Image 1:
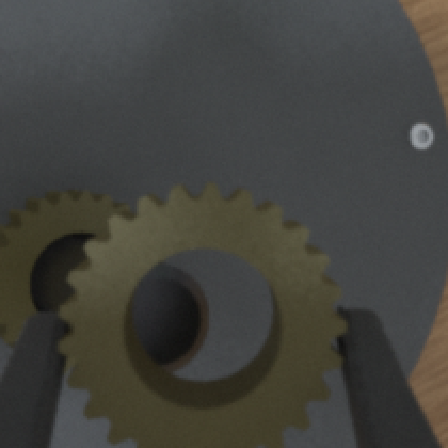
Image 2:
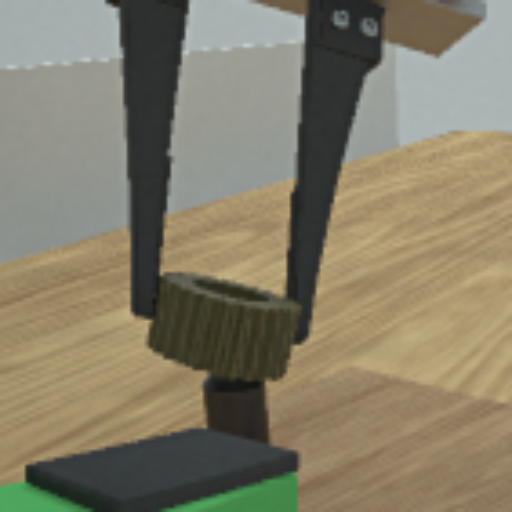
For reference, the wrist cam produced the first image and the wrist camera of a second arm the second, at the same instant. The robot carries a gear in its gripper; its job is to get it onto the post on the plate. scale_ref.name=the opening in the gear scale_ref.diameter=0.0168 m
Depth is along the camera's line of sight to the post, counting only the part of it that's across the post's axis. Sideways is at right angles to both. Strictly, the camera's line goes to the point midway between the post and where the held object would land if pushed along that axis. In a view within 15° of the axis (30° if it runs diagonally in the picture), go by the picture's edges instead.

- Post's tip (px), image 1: [160, 321]
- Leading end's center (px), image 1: [202, 309]
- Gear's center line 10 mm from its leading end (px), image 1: [202, 321]
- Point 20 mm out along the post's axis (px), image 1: [211, 347]
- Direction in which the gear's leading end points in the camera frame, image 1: [-0.04, 0.07, 1.00]
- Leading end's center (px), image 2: [215, 358]
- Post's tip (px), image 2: [233, 375]
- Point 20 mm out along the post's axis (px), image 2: [225, 285]
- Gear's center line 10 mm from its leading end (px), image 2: [226, 313]
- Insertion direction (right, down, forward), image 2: [0.03, 0.99, 0.13]
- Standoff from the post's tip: 5 mm
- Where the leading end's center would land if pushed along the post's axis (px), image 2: [217, 380]
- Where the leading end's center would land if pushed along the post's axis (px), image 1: [191, 304]

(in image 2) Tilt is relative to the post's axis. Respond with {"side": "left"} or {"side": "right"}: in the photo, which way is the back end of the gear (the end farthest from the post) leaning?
{"side": "right"}

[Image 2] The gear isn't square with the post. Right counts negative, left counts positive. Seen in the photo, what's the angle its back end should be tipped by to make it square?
17°

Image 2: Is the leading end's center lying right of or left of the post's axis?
Left

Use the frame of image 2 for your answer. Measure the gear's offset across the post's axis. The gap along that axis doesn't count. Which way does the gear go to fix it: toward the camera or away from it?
Away from the camera, 3 mm.

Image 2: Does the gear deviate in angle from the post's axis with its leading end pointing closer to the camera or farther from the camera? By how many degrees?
Closer, 5°

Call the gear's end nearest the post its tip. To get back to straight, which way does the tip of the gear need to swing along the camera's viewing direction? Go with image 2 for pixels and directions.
Away from the camera
